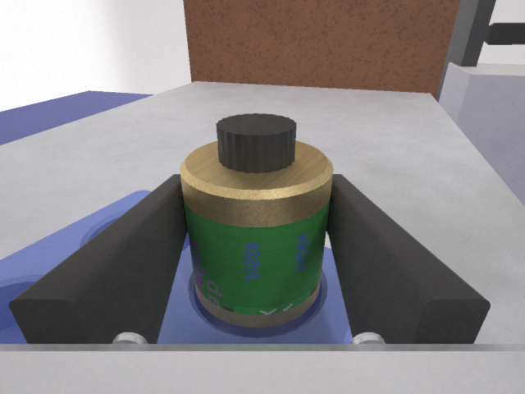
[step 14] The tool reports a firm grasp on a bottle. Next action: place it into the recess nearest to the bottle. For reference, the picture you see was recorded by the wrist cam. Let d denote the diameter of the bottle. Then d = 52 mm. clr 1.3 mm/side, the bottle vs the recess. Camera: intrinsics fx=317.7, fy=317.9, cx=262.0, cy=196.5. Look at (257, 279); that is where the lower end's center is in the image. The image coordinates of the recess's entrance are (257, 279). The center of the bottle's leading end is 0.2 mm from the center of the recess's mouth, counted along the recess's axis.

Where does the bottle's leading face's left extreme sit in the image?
(201, 280)

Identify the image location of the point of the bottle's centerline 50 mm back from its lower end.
(256, 171)

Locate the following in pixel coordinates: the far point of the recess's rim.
(257, 240)

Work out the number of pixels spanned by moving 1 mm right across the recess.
2.3

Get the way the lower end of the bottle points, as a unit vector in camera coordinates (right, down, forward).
[0.00, 0.88, 0.48]

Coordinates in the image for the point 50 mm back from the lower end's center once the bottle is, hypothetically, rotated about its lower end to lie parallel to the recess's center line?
(256, 172)

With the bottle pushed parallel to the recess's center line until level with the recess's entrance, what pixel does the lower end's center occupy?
(257, 280)
